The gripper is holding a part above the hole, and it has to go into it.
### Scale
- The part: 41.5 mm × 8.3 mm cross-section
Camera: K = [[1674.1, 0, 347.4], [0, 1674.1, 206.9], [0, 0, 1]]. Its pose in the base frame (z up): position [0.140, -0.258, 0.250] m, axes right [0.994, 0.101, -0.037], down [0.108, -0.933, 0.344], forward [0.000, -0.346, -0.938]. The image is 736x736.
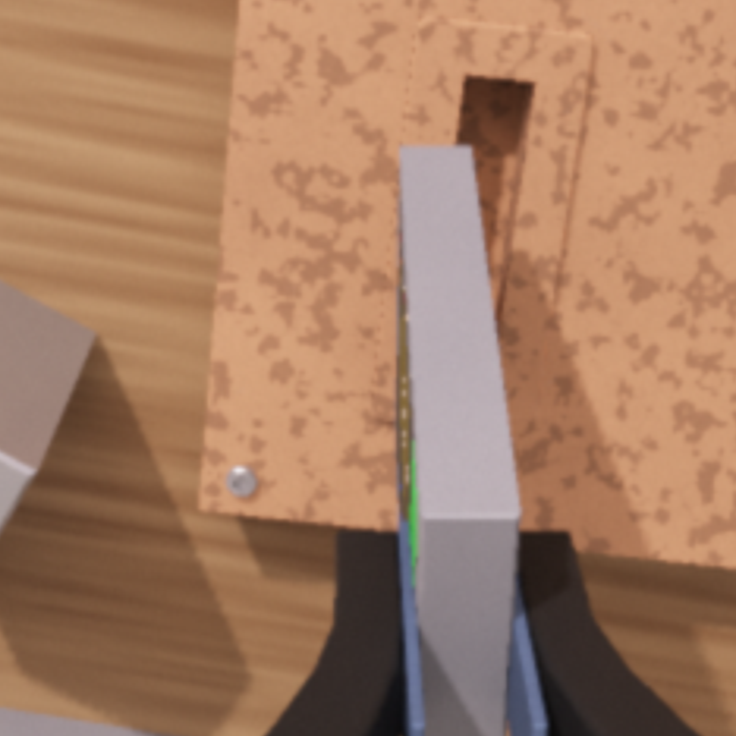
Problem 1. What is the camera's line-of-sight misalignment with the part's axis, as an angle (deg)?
33°

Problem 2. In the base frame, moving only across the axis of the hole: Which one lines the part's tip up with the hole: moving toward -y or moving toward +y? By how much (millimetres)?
+y, 5 mm

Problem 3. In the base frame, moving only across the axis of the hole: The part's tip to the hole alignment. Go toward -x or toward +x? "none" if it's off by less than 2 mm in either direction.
+x

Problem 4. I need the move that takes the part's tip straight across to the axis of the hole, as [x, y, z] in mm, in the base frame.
[5.6, 4.6, 0.0]

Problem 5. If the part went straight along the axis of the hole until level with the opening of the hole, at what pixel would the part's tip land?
(429, 265)

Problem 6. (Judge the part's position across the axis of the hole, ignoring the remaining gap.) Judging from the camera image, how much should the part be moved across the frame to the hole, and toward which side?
6 mm toward the right

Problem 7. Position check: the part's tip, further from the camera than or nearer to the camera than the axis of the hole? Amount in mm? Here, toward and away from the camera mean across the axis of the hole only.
further, 3 mm

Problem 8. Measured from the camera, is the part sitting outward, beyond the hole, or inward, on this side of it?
Outward

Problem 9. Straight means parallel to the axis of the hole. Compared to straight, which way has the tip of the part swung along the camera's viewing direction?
Toward the camera

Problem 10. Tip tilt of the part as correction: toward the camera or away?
As correction, the tip should be tilted 10° away from the camera.

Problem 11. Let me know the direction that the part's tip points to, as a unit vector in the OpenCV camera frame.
[0.00, -0.50, 0.87]

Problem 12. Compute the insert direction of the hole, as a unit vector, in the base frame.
[0.00, 0.00, -1.00]

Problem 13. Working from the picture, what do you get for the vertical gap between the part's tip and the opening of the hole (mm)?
10 mm

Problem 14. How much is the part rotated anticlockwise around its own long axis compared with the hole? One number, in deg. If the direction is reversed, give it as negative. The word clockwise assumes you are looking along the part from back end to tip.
6

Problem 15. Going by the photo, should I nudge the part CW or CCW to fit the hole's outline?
Nudge it 6° CW.

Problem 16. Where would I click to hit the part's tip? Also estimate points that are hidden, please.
(430, 296)

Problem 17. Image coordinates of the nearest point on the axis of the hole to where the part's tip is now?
(481, 266)

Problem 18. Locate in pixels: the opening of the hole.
(478, 237)

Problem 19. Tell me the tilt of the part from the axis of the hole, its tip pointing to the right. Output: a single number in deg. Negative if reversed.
-1
